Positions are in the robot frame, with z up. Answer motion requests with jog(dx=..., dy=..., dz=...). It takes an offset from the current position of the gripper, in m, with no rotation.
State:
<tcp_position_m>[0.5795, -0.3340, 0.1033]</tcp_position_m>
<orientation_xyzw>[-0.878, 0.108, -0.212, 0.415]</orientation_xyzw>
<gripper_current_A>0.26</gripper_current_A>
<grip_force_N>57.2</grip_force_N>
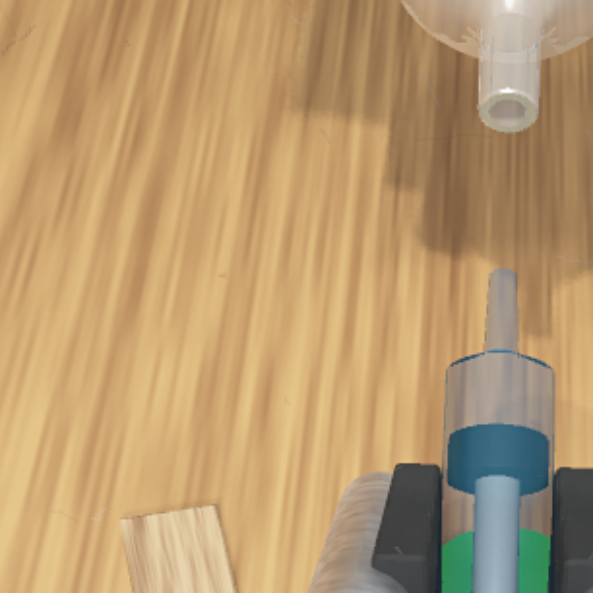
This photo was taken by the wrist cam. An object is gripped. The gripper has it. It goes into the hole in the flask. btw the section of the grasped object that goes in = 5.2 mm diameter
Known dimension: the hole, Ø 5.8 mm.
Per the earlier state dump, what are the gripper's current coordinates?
[0.5795, -0.3340, 0.1033]
